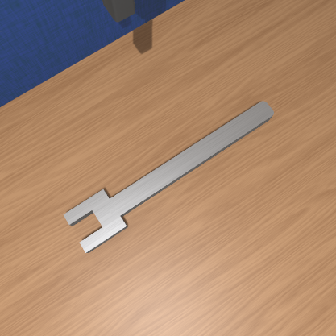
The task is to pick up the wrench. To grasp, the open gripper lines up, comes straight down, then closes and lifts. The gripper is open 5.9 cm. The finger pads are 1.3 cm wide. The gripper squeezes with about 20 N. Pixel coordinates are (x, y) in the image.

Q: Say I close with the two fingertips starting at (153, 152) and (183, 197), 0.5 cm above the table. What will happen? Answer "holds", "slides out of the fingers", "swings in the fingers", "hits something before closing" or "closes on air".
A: holds
